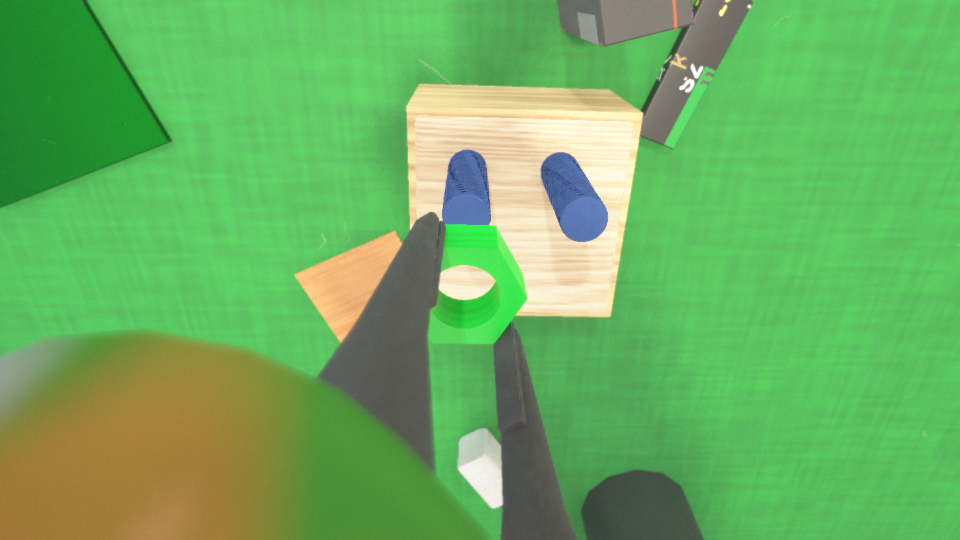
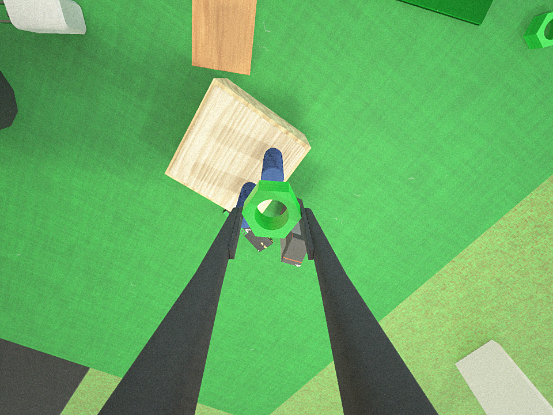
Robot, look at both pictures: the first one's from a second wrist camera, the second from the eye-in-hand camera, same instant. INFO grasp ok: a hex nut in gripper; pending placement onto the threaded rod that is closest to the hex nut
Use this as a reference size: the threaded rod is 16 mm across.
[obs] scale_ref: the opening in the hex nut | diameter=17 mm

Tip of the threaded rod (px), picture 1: (466, 217)
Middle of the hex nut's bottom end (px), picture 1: (464, 271)
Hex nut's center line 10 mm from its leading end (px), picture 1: (464, 290)
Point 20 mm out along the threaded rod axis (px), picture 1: (465, 243)
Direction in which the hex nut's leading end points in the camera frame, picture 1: [-0.02, -0.46, 0.89]
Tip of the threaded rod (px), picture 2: (272, 178)
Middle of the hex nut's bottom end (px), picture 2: (272, 203)
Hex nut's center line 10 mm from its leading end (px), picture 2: (271, 211)
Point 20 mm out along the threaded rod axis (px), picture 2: (272, 190)
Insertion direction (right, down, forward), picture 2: [0.00, -0.44, 0.90]
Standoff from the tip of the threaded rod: 37.7 mm
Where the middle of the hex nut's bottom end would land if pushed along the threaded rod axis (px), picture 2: (273, 178)
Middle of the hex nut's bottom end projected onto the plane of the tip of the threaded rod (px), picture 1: (465, 217)
